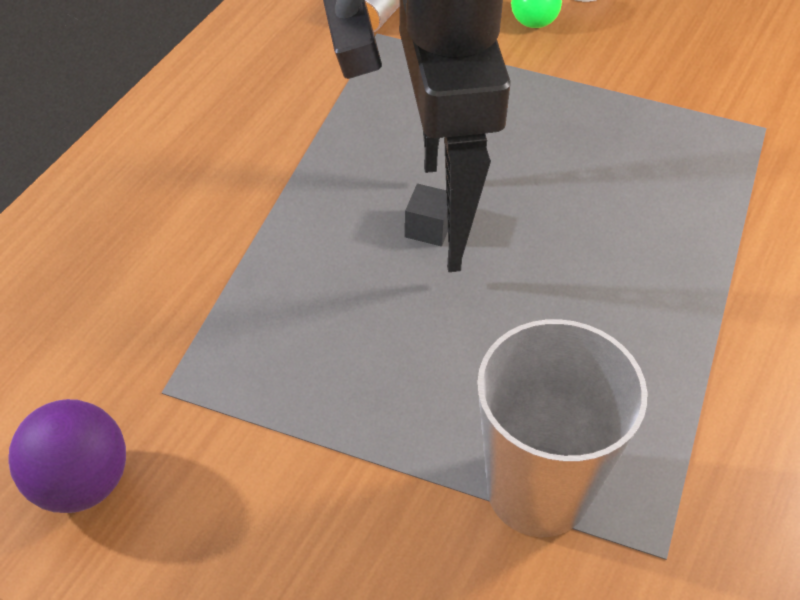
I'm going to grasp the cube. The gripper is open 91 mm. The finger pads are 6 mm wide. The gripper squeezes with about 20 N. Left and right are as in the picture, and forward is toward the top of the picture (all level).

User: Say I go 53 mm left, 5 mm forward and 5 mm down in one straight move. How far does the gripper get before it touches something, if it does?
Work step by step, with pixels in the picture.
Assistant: Path of the gripper's tip: [441, 217] to [368, 215]
Height above the table: 17 mm to 12 mm
Nothing is in the way.
Answer: All the way
